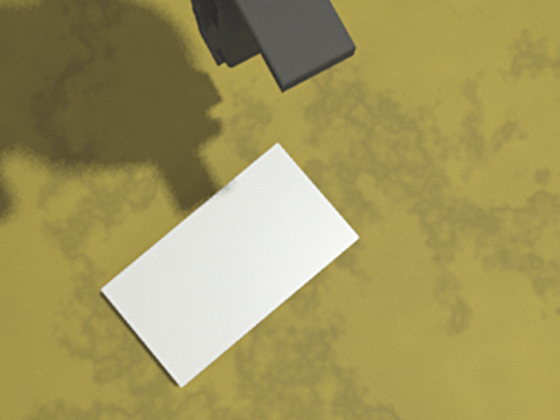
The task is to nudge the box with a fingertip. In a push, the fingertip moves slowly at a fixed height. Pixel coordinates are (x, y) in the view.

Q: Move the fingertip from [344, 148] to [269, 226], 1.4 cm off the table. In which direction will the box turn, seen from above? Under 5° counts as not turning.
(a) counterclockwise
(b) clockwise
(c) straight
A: c
